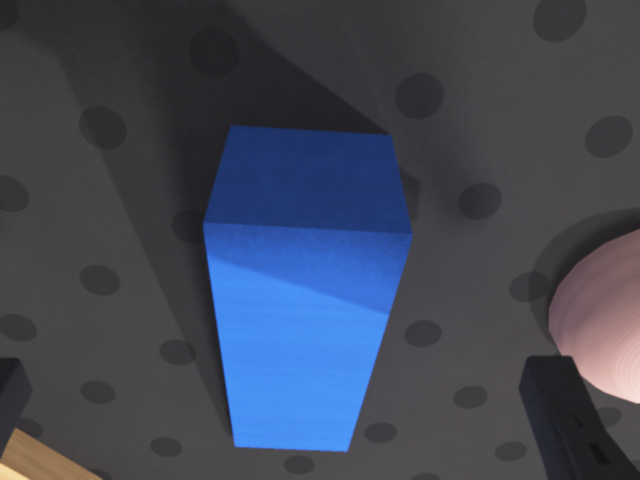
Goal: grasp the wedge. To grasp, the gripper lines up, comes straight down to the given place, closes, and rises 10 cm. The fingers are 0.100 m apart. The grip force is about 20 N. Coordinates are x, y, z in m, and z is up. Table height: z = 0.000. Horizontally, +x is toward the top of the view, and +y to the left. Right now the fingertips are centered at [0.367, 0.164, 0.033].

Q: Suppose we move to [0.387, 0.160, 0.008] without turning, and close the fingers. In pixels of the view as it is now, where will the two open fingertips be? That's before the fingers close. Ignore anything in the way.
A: [62, 225] and [523, 223]

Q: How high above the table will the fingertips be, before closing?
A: 0.008 m

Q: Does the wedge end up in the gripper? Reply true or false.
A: true
